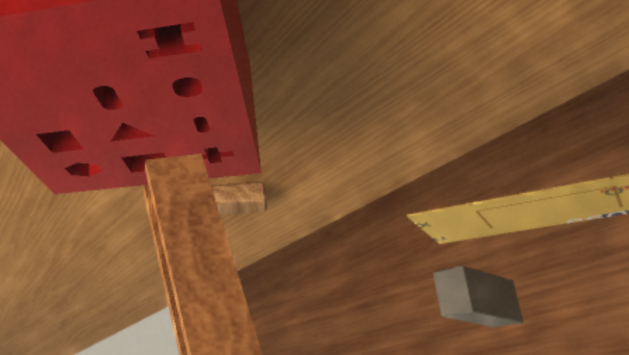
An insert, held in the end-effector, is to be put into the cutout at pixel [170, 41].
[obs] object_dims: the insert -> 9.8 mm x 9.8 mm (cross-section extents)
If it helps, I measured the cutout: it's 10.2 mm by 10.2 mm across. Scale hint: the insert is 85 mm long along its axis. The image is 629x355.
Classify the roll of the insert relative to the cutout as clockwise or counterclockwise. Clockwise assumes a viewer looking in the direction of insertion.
Clockwise

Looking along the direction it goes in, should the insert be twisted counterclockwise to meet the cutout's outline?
Yes.

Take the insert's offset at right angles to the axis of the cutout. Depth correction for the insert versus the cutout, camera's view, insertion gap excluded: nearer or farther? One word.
nearer

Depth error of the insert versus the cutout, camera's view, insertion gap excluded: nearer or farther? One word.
farther

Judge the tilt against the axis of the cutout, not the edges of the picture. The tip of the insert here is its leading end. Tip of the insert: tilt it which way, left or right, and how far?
9° to the right

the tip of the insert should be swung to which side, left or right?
right

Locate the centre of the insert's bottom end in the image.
[171, 174]

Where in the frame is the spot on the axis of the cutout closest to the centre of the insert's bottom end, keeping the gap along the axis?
[176, 158]

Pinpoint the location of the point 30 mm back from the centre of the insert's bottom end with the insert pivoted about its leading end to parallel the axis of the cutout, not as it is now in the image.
[180, 349]

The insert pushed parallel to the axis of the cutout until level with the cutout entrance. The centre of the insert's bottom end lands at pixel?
[166, 61]

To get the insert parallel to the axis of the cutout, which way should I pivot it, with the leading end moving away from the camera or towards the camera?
Towards

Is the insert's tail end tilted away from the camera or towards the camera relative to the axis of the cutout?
Towards

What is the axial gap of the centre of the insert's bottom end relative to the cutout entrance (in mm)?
23.3 mm
